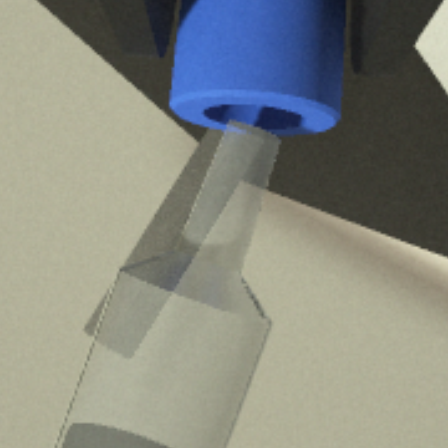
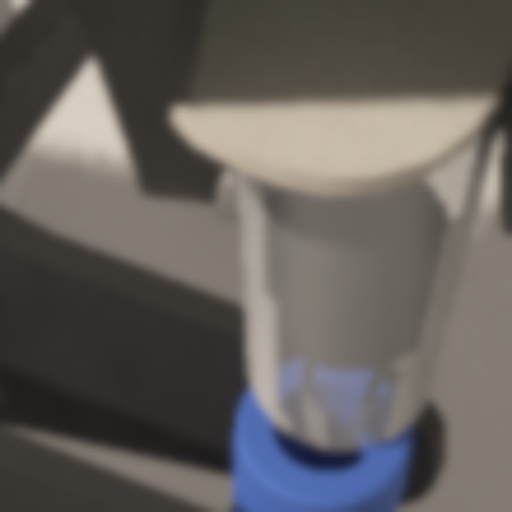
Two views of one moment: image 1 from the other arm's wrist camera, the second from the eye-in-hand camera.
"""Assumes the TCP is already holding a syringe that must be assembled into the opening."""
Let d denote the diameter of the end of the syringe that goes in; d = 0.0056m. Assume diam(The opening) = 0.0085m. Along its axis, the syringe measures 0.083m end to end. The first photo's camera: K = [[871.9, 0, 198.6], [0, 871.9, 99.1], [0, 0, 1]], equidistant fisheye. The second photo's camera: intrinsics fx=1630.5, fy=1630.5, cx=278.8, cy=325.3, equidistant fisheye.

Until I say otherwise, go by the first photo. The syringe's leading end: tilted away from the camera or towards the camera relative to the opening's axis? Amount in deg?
Towards, 3 degrees
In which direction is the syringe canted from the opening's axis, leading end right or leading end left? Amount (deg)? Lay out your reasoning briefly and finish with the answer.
Leading end at (254, 130)
20 mm back along its center line: (171, 361)
If it were straight, that would be at (232, 376)
The difference has a component of 62.4 px left
At about 12.51 px/mm, that's 62.4 / 12.51 = 5.0 mm
Its tail end leans asin(5.0 / 20) = 14° that way, so its leading end points right
Answer: Right, 14 degrees
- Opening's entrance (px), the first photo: (254, 117)
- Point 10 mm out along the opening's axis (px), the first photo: (243, 239)
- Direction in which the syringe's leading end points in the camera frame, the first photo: [0.34, -0.93, 0.16]
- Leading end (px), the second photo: (335, 423)
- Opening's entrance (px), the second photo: (325, 427)
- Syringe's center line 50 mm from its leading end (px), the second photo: (368, 109)
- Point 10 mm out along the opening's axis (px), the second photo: (335, 354)
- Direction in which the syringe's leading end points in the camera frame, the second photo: [0.00, 0.37, 0.93]
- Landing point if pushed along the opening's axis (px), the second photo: (334, 429)
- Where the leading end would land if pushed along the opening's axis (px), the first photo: (255, 119)
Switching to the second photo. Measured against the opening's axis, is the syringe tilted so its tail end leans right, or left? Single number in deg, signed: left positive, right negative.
1
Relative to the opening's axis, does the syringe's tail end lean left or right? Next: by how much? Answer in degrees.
Left, 1 degree
